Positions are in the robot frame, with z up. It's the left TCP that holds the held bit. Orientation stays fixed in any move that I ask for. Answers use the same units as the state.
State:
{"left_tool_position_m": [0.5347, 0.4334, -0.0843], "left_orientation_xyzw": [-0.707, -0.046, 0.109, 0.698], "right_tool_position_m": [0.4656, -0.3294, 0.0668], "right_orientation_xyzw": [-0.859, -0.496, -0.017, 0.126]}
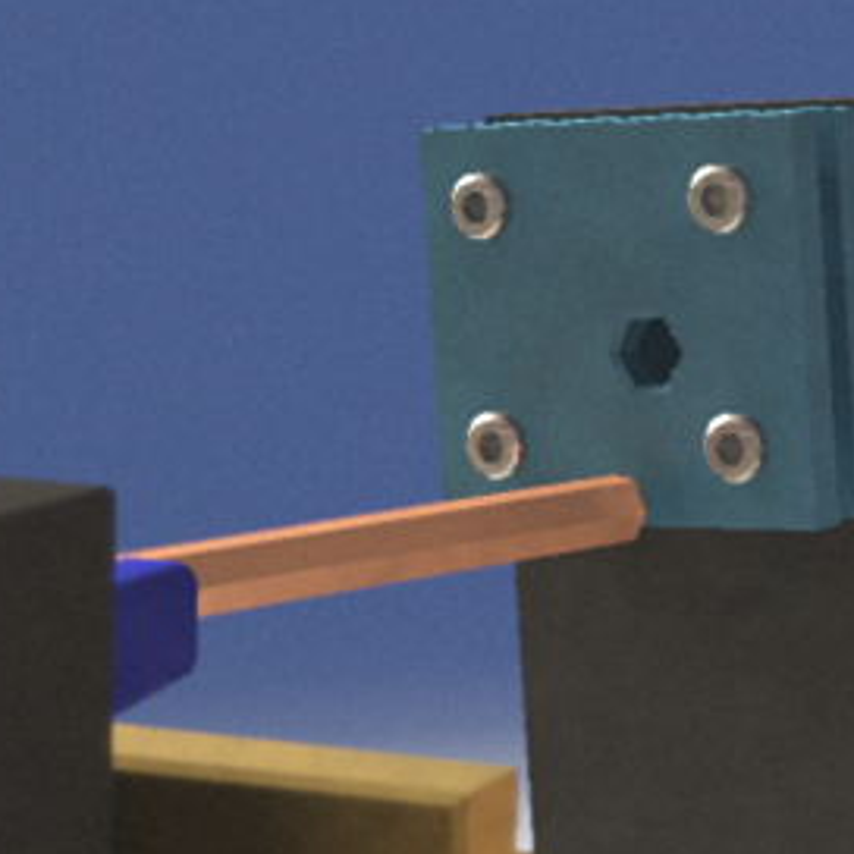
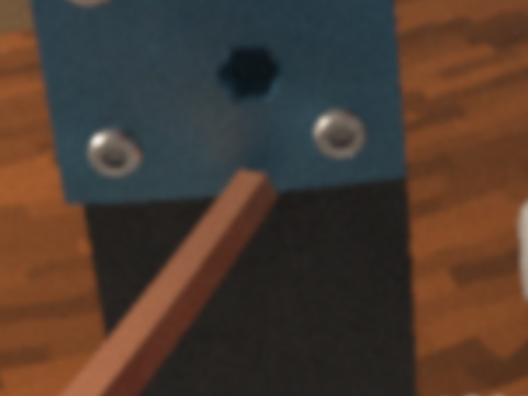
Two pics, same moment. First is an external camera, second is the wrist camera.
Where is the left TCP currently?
[0.5347, 0.4334, -0.0843]
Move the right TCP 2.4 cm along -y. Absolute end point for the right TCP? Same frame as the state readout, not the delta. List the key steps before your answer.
Now at [0.4656, -0.3294, 0.0668]
Move by [0.0000, -0.0240, 0.0000]
x: 0.4656 + 0.0000 = 0.4656
y: -0.3294 - 0.0240 = -0.3534
z: 0.0668 + 0.0000 = 0.0668
=> [0.4656, -0.3534, 0.0668]
